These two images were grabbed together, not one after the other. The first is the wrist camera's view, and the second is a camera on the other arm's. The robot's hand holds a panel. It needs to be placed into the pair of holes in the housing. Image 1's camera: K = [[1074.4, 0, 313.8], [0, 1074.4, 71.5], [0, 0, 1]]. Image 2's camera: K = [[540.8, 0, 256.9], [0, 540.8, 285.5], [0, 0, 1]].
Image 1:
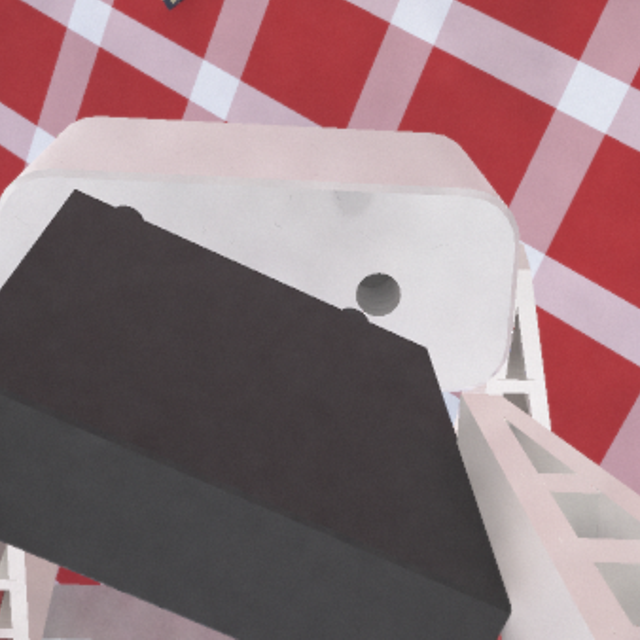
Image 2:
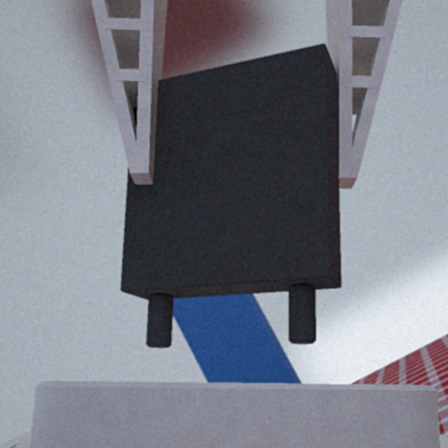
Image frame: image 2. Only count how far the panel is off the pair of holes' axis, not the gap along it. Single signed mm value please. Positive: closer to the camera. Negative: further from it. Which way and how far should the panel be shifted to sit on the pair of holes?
5
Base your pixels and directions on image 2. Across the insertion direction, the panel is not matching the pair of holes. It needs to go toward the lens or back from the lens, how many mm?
Toward the lens, 5 mm.
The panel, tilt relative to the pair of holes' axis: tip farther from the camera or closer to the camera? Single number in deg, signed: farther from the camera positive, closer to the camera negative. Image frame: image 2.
0.0
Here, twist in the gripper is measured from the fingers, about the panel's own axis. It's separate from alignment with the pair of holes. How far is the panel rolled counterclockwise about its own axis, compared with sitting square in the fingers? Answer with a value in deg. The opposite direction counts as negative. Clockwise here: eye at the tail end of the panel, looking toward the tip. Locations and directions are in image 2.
-22.5
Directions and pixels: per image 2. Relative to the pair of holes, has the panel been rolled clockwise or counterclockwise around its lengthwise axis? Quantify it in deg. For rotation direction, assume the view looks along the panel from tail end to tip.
clockwise, 22.5°
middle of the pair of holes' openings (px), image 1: (262, 289)
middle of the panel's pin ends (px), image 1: (237, 276)
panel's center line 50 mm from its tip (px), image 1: (217, 447)
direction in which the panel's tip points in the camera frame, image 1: [-0.03, -0.15, 0.99]
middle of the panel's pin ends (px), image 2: (227, 345)
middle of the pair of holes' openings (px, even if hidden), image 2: (242, 384)
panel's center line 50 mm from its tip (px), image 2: (231, 142)
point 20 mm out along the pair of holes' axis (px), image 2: (243, 293)
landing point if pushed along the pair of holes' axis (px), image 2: (226, 385)
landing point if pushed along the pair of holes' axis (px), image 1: (240, 256)
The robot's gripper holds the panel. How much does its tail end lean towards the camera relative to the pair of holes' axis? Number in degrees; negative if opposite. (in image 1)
0.0
